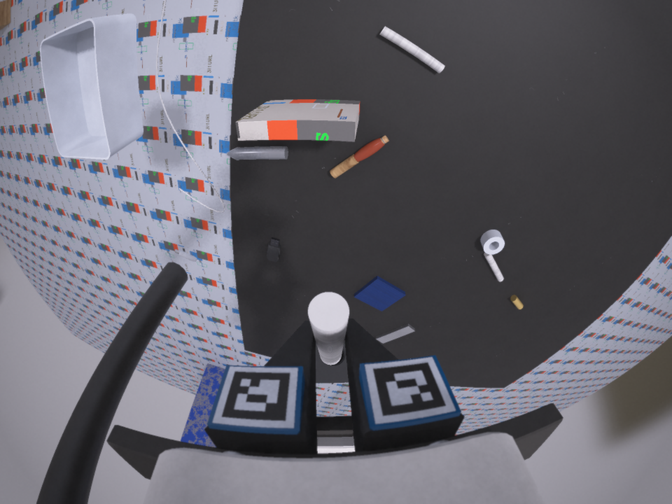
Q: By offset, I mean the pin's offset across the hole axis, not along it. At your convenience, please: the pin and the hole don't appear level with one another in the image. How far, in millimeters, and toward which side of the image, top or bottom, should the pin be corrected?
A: Toward the top, 2.6 mm
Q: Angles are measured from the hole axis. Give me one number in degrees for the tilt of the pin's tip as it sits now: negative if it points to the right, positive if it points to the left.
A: +3.8°
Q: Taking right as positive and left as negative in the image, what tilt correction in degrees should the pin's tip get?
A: 3.8°
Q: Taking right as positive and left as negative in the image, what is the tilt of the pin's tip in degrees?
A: -3.8°
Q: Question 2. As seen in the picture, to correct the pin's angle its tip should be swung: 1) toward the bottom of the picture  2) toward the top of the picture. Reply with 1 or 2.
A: 2
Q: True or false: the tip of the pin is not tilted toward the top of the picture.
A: True
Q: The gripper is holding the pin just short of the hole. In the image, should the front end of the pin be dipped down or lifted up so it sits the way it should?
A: up
